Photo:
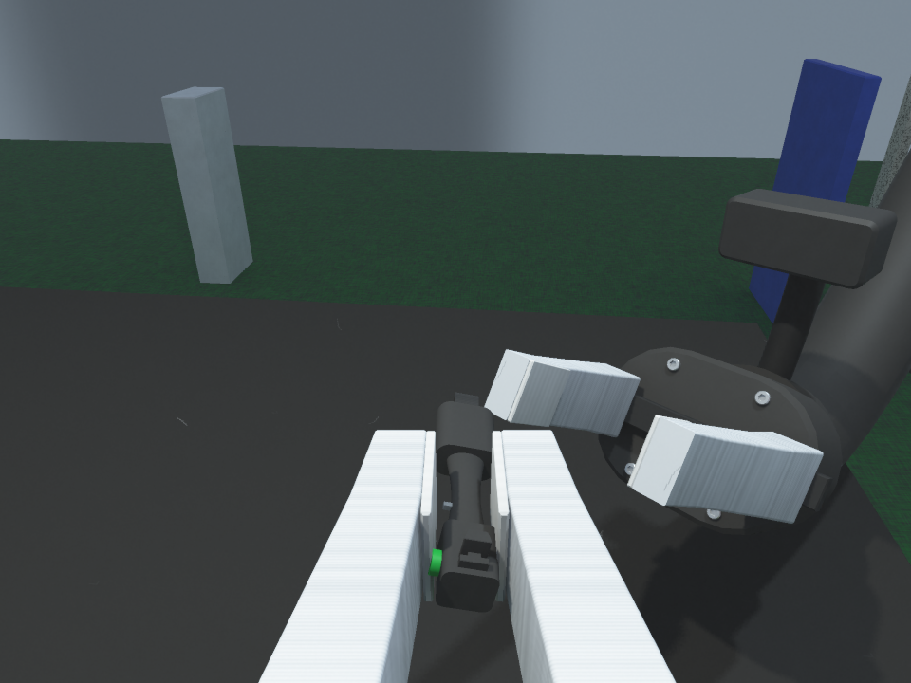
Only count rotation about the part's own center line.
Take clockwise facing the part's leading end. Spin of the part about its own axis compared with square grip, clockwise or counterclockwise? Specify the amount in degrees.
12 deg counterclockwise
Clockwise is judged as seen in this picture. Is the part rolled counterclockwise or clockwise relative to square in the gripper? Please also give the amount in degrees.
12 deg clockwise
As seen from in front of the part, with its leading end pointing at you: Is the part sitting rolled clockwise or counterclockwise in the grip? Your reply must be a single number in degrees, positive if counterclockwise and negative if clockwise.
+12
